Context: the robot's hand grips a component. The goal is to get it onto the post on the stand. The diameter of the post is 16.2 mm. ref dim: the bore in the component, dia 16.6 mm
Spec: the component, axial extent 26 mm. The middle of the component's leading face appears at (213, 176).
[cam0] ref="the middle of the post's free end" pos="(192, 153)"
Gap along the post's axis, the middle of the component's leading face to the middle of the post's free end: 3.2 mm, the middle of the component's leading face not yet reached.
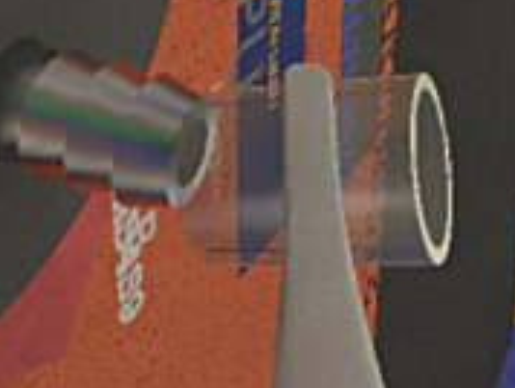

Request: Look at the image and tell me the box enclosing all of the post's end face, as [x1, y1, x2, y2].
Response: [166, 100, 216, 206]
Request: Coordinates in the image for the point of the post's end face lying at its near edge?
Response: (173, 146)
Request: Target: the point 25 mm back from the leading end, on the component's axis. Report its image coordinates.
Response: (427, 166)
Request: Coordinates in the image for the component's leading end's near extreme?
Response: (173, 168)
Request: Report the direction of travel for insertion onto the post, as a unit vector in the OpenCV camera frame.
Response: [-0.93, -0.21, 0.31]
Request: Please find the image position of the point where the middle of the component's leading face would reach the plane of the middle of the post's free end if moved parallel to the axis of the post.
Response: (188, 168)
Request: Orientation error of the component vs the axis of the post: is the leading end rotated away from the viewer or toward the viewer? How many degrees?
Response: Away, 7.3°
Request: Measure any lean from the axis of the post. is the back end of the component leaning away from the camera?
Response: no
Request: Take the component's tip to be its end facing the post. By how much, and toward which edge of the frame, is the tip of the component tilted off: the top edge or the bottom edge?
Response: 17.4° toward the bottom edge
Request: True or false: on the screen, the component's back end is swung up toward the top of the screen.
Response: True
